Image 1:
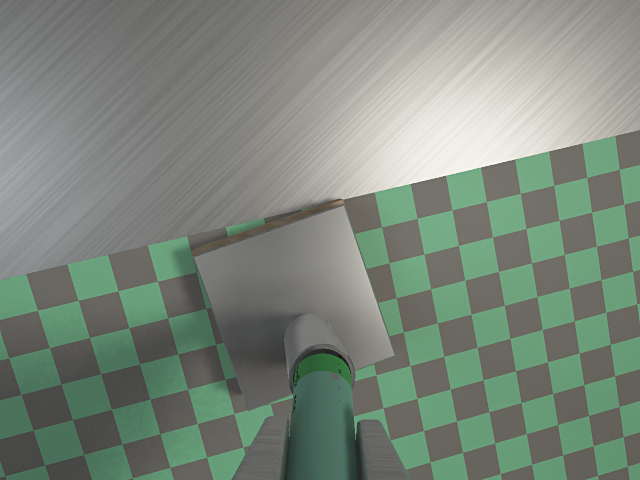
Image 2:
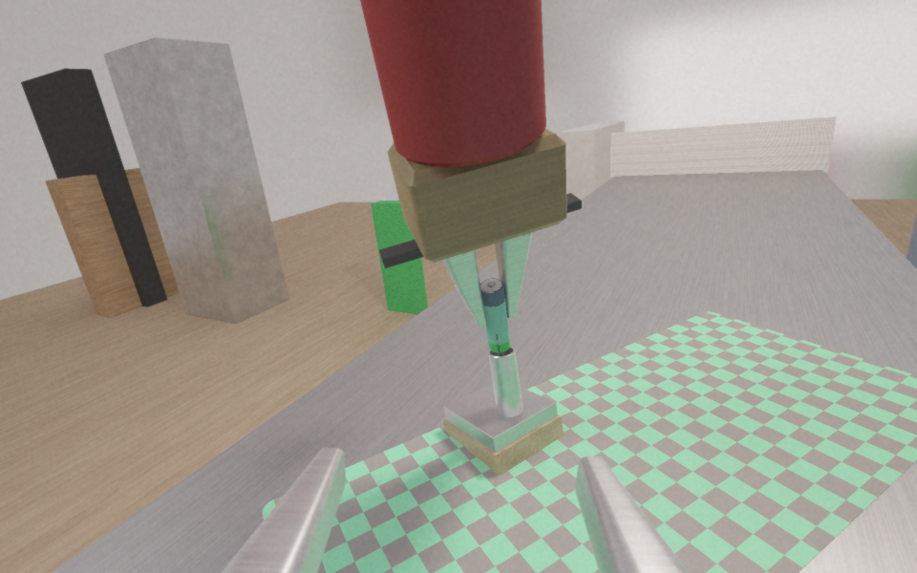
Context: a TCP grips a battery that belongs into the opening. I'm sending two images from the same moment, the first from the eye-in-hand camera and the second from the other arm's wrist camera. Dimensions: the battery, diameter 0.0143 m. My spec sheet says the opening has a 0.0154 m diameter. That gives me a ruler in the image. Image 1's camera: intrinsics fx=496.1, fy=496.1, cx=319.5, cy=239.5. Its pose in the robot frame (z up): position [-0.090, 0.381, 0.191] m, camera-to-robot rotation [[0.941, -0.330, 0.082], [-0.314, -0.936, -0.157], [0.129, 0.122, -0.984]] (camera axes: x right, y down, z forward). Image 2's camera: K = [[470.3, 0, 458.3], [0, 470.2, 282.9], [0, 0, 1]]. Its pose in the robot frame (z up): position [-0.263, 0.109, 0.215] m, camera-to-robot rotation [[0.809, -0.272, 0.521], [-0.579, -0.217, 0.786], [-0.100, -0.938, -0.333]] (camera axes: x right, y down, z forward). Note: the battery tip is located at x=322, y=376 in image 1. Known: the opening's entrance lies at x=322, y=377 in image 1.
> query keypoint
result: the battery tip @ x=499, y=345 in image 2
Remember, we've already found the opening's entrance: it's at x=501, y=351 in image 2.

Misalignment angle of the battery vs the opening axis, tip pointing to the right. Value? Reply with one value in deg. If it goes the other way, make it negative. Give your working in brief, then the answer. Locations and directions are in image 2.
Tip at x=499, y=345
50 mm back along its center line: x=491, y=285
If it were straight, that would be at x=489, y=272
The difference has a component of 0.5 px to the right
At about 1.63 px/mm, that's 0.5 / 1.63 = 0.3 mm
Its tail end leans asin(0.3 / 50) = 0° that way
=> 0
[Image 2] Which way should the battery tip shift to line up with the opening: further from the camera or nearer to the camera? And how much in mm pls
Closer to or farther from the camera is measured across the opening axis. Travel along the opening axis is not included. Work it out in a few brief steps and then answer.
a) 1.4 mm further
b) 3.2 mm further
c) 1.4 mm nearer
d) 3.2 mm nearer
Image 2: tip at x=499, y=345, opening at x=501, y=351
Image 1: tip at x=322, y=376, opening at x=322, y=377
Let g be the gap along the axis, d the offset away from image 2's camera, and s the offset to the right in image 2
s ≈ -0.7 mm
In image 2 it looks 3.9 mm out along the axis: 0.92 g + 0.4 d = 3.9
In image 1 it looks -0.3 mm out along the axis: 0.31 g - 0.77 d + 0.56 s = -0.3
Solving: g = 3.7 mm, d = 1.4 mm
=> c
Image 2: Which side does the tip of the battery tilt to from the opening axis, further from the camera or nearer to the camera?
further
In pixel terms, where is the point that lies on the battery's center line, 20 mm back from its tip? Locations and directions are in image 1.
x=322, y=433
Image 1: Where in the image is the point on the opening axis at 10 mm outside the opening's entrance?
x=326, y=390
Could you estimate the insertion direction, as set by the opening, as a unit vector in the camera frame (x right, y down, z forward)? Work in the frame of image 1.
[-0.10, -0.03, 0.99]
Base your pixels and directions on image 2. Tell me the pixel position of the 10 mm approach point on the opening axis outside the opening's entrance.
x=499, y=337
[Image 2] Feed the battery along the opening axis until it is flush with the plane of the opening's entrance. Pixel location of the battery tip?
x=500, y=350
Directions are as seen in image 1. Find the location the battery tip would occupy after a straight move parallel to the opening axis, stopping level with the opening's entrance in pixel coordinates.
x=321, y=371
